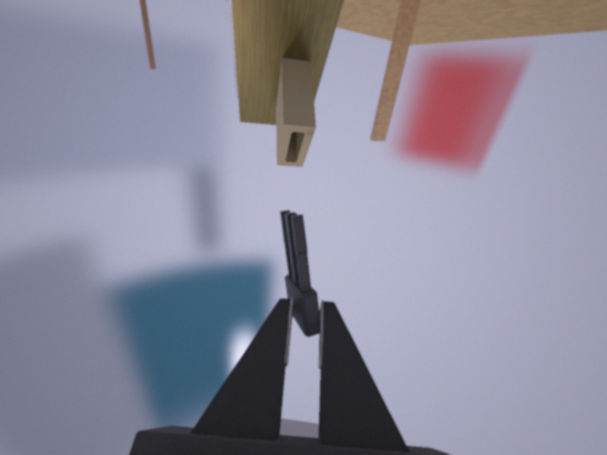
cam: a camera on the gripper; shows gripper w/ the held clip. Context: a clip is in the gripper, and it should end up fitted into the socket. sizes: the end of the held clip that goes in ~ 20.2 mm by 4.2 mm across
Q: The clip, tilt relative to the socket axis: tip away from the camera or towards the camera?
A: Towards

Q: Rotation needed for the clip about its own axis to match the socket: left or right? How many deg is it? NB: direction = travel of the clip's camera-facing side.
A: Left, 6.8 degrees

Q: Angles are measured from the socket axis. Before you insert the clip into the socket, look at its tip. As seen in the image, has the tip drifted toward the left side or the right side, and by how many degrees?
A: The left side, 4.8 degrees

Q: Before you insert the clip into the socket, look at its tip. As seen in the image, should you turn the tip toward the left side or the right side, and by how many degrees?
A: The right side, 4.8 degrees

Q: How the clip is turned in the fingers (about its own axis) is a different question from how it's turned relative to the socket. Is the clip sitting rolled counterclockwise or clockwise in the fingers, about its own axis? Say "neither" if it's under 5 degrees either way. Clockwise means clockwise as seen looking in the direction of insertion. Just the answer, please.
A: Clockwise
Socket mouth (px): [294, 148]
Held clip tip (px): [290, 212]
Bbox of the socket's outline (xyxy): [285, 131, 305, 162]
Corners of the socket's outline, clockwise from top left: [291, 131], [305, 132], [296, 162], [285, 161]
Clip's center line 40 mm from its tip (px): [302, 305]
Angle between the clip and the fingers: 48.1 degrees
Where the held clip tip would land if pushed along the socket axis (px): [288, 147]
